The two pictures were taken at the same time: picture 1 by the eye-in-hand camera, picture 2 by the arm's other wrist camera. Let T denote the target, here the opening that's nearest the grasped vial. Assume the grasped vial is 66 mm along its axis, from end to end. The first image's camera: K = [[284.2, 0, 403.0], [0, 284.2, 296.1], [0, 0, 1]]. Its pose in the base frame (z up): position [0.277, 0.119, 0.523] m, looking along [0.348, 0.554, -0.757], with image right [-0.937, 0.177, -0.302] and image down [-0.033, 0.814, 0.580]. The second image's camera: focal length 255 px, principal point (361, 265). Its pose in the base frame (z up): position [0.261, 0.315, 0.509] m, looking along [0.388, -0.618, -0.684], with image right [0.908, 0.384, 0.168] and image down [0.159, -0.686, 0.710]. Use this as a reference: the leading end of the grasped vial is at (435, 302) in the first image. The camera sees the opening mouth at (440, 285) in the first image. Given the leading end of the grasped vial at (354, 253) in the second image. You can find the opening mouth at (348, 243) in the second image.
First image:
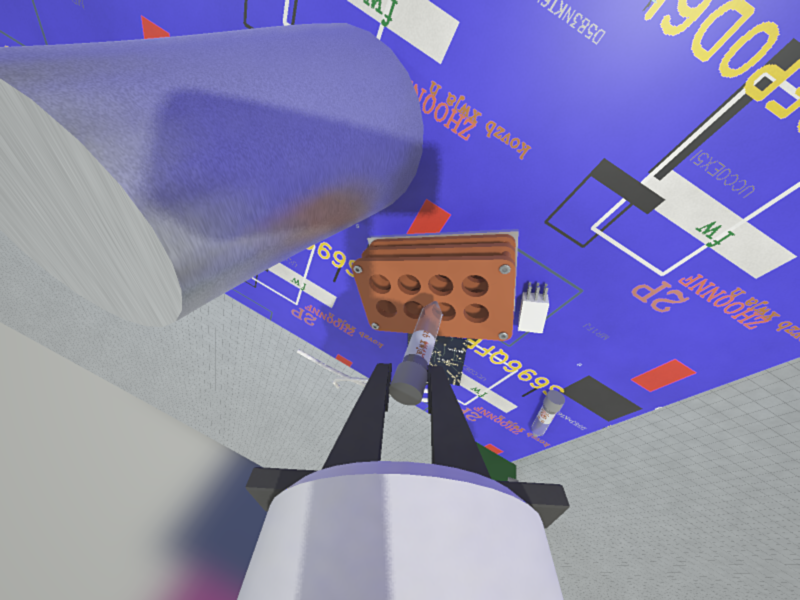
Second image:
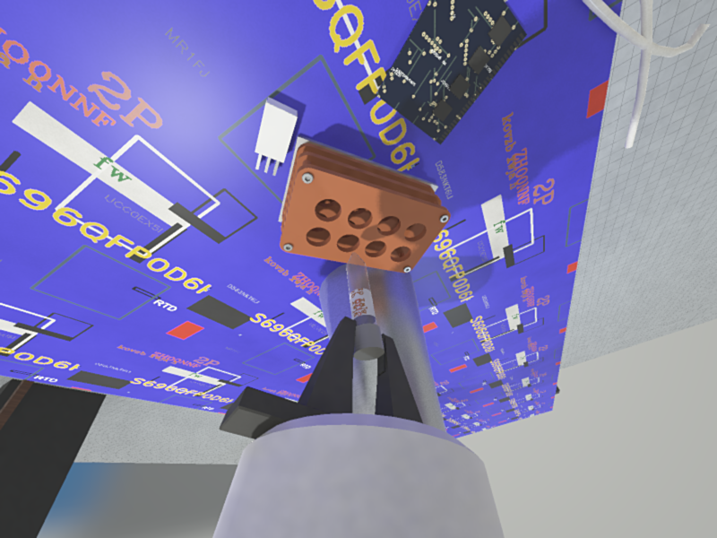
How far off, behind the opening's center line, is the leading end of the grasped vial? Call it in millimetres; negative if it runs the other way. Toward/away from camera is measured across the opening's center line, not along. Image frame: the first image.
3.3
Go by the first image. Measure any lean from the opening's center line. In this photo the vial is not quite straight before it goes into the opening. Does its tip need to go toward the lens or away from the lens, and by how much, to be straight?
Toward the lens, 3°
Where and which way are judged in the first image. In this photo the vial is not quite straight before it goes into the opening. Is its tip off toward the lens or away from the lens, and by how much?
Away from the lens, 3°
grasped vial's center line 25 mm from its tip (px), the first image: (426, 330)
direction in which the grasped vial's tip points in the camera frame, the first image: [0.28, -0.55, 0.79]
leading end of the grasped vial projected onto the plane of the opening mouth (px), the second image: (351, 240)
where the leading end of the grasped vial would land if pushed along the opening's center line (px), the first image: (440, 289)
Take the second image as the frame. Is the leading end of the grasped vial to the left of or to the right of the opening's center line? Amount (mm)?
2.2 mm right
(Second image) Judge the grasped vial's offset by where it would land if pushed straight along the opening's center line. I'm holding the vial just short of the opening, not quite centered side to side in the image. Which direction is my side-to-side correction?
Leftward.
